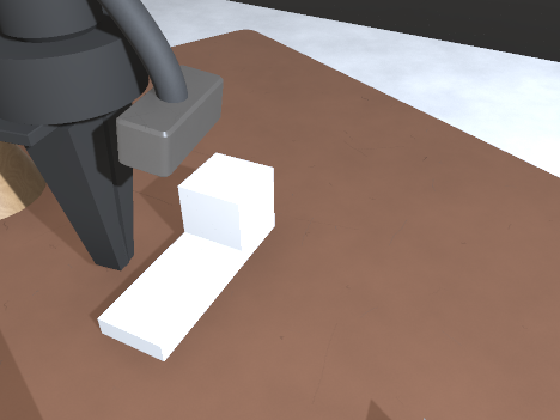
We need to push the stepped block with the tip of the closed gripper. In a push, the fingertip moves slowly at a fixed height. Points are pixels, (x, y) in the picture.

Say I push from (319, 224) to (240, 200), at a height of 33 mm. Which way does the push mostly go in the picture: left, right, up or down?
left

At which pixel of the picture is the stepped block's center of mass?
(213, 232)

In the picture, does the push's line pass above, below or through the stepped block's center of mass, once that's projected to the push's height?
Above it

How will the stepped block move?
It slides, and turns counterclockwise by about 15° (seen from above).
